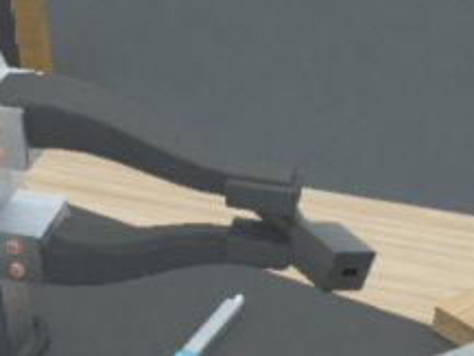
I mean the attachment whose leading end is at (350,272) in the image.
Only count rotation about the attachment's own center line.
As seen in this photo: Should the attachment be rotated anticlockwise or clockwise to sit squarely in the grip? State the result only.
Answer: anticlockwise
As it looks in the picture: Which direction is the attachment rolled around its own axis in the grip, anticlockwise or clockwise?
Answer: clockwise
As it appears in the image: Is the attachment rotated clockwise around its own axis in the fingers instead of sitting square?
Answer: yes
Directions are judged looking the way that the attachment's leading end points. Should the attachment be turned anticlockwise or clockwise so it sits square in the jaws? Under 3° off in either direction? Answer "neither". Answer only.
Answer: clockwise
